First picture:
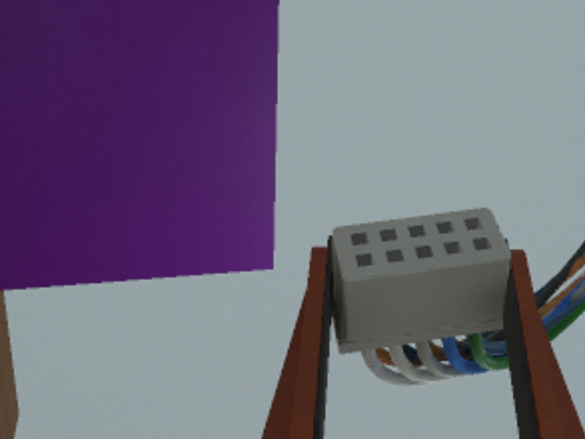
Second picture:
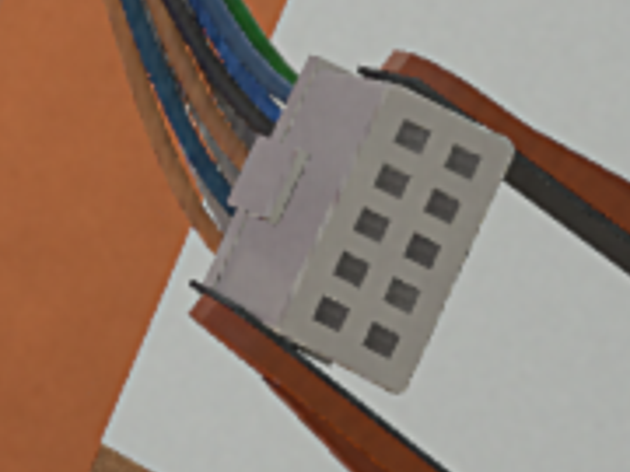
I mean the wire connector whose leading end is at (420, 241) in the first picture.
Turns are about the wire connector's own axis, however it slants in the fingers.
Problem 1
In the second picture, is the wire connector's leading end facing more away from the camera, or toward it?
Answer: toward

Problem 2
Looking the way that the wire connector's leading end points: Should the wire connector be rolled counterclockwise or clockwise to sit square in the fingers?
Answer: counterclockwise

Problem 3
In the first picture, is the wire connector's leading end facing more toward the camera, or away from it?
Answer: toward

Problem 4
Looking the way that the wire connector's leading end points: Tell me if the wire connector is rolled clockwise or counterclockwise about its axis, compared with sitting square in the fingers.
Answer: clockwise

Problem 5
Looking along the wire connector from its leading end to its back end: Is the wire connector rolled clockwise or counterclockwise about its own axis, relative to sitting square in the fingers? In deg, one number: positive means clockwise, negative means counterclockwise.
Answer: -12

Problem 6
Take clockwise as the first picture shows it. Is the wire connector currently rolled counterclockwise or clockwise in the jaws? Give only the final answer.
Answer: counterclockwise
